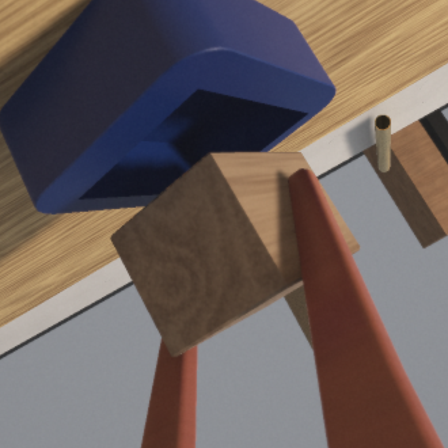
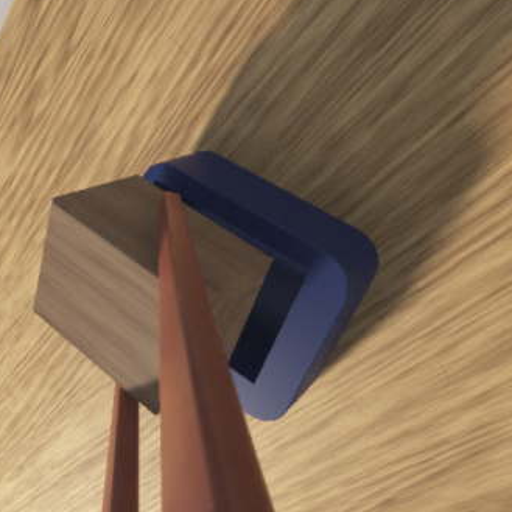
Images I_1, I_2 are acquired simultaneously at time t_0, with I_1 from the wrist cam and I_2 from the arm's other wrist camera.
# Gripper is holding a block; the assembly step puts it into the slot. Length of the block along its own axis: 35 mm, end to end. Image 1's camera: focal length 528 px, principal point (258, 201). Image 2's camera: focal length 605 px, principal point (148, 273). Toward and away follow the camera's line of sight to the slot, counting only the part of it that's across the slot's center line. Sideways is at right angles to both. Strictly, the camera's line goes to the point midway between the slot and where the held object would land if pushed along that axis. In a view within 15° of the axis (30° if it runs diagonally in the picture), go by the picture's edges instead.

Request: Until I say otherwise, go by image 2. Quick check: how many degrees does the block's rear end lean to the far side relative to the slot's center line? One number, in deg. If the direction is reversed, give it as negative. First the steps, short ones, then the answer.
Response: Leading end at (184, 268)
30 mm back along its center line: (115, 301)
If it were straight, that would be at (118, 302)
The difference has a component of 2.5 px to the far side
At about 2.62 px/mm, that's 2.5 / 2.62 = 1.0 mm
Its rear end leans asin(1.0 / 30) = 2° that way, so its leading end points to the near side
Answer: 2
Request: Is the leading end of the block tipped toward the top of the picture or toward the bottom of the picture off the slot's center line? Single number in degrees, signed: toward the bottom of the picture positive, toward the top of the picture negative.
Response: 2
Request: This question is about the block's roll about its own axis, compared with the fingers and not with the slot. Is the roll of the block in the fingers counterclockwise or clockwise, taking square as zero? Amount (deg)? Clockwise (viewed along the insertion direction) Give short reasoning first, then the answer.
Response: Across its leading end, its midline runs from (126, 228) to (248, 312)
Square in the fingers, that would run from (127, 227) to (247, 313)
So it's rolled about 1° counterclockwise
Answer: counterclockwise, 1°
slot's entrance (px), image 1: (204, 152)
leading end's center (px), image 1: (212, 189)
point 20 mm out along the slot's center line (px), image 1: (238, 215)
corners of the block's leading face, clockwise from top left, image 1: (112, 234), (208, 152), (297, 151), (215, 214)
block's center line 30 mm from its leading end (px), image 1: (266, 283)
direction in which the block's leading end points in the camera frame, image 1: [-0.50, -0.84, 0.20]
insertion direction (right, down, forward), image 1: [-0.47, -0.85, 0.23]
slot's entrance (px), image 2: (204, 282)
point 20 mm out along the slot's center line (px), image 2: (166, 304)
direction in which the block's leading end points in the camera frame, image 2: [0.64, -0.30, 0.71]
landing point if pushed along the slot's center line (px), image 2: (199, 259)
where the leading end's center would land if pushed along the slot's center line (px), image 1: (199, 164)
